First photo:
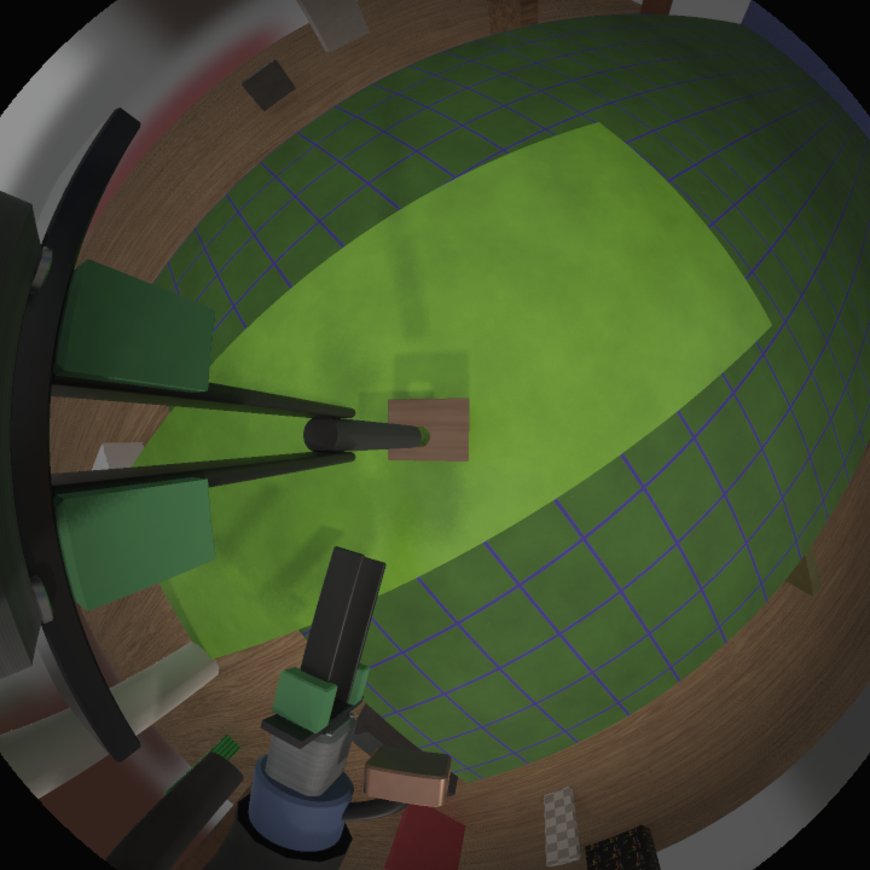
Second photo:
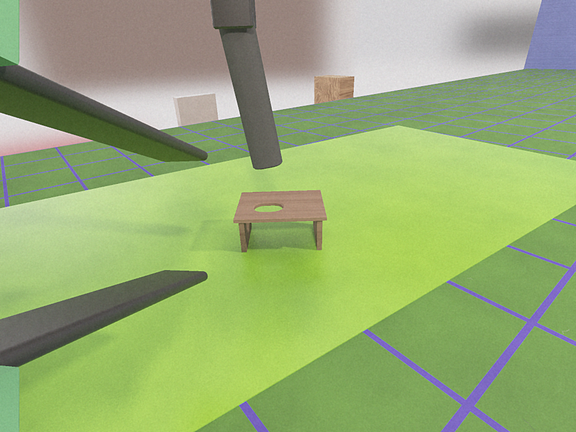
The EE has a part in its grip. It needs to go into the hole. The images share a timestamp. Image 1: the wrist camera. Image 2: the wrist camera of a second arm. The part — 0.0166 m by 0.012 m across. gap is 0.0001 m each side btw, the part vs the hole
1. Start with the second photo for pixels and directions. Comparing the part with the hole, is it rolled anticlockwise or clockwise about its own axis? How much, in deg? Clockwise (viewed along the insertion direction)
anticlockwise, 0.3 degrees
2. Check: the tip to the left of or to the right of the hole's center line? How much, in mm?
right, 1.2 mm
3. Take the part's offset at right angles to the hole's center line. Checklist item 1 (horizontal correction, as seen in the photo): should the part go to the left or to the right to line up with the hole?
Left
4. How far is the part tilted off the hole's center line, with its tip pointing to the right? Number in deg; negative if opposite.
8.9
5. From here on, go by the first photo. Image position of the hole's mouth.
(416, 436)
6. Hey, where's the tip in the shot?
(407, 436)
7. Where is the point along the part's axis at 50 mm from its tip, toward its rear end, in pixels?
(358, 435)
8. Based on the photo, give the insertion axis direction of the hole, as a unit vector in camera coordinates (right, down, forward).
[0.17, 0.00, 0.98]
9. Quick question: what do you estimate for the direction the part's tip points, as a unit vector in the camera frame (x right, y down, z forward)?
[0.32, 0.01, 0.95]
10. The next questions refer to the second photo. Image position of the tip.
(268, 165)
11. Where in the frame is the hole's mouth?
(268, 206)
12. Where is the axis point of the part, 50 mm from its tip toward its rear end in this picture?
(245, 66)
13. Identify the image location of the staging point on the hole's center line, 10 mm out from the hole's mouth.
(267, 190)
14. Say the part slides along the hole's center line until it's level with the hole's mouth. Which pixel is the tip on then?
(270, 206)
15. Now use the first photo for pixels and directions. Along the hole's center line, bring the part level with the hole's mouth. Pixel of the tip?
(418, 436)
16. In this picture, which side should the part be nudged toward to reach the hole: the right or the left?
It should be nudged toward the left.
